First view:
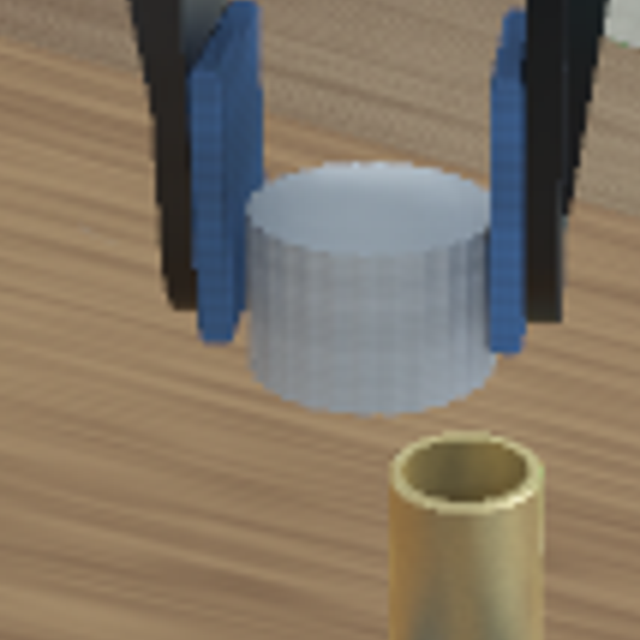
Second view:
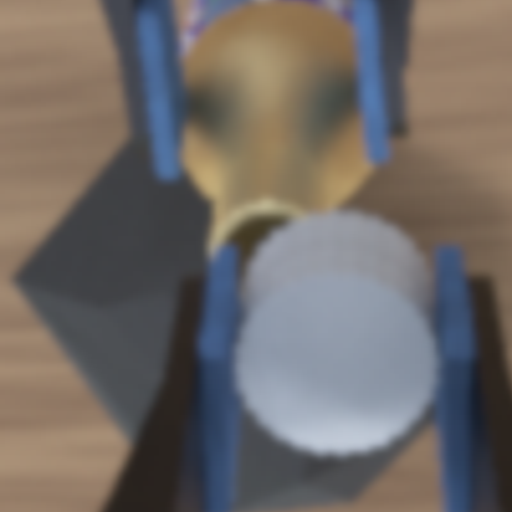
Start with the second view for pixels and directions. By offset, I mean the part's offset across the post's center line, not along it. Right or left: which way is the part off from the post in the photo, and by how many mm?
Right, 7 mm

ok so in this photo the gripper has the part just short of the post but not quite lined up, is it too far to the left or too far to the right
too far to the right

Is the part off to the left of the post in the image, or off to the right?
It's off to the right.
